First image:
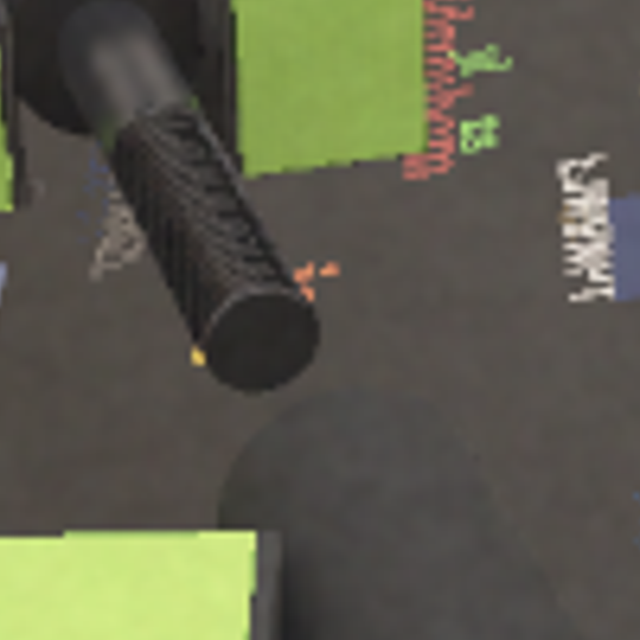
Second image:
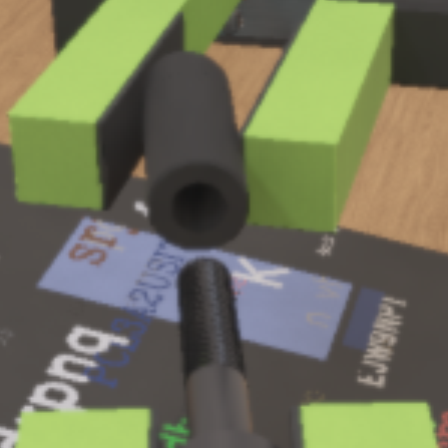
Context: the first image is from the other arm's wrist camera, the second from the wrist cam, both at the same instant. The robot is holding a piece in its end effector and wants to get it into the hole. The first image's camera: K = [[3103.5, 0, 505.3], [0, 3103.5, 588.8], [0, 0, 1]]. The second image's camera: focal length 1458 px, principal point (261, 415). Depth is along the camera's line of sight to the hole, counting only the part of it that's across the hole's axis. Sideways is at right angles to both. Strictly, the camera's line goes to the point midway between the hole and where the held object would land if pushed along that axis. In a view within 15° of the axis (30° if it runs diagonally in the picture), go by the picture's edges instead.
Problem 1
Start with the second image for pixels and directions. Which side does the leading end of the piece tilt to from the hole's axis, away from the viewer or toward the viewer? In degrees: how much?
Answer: 0.0°
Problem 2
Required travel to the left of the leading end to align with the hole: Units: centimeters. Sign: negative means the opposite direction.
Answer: -0.03
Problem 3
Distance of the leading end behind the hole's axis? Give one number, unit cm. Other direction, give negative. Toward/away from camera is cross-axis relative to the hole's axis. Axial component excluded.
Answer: 0.06
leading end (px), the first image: (262, 342)
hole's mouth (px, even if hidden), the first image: (344, 497)
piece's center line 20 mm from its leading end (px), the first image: (166, 159)
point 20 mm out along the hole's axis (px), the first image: (232, 284)
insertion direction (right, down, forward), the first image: [0.32, 0.54, -0.78]
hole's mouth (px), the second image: (198, 207)
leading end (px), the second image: (204, 279)
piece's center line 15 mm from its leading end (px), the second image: (212, 358)
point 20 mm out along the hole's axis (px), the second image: (208, 298)
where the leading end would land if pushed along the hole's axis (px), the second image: (196, 212)
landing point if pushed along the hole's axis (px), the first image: (350, 507)
